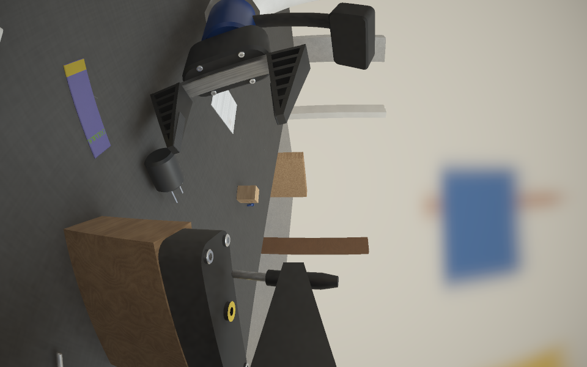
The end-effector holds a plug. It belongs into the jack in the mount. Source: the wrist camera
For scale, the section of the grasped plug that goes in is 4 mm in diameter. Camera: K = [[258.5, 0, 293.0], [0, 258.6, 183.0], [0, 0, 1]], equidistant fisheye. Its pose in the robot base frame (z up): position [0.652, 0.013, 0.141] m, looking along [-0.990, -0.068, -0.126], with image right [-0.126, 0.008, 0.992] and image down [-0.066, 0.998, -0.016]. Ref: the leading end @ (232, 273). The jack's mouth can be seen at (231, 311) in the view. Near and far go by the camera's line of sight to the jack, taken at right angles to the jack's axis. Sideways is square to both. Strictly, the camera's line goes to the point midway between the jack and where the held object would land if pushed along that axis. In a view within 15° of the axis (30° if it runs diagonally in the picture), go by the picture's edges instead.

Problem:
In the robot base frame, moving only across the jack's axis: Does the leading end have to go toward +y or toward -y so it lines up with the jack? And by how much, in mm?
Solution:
+y, 21 mm

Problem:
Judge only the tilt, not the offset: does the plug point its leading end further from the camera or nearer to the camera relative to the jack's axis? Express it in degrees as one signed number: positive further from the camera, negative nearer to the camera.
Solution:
+8

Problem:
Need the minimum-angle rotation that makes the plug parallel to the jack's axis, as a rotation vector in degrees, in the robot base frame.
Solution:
[-1, -9, 0]

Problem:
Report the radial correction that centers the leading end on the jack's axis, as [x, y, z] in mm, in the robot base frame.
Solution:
[-1.3, 20.6, 0.0]

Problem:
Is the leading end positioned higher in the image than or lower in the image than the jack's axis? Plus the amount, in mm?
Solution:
Higher, 19 mm

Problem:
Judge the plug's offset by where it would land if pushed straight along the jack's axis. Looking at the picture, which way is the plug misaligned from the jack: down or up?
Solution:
Up

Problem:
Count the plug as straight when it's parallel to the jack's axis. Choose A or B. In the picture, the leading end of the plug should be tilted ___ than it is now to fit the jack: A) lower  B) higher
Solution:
A

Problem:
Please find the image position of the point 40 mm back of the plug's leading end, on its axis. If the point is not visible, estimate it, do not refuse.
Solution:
(317, 280)

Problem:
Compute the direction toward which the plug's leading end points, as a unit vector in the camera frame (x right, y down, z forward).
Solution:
[-0.96, 0.04, 0.27]

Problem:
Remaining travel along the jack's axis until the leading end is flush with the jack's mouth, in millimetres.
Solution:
2 mm

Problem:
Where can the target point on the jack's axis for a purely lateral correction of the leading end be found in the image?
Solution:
(236, 312)

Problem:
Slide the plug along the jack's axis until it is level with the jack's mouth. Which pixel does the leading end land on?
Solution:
(228, 273)
